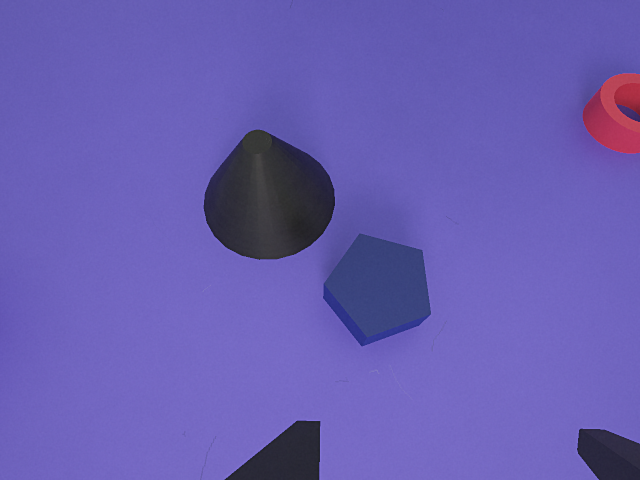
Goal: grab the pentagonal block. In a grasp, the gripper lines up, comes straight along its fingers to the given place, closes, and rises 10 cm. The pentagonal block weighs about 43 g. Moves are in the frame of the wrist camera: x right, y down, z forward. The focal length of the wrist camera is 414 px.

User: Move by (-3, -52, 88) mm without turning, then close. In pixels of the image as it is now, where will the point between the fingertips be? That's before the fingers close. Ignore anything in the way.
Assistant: (386, 245)

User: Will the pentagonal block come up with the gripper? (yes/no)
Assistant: no

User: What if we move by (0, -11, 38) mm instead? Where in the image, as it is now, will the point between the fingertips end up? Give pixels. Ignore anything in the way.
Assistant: (416, 359)

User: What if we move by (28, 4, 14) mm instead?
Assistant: (522, 427)

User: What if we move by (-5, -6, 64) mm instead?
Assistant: (392, 351)
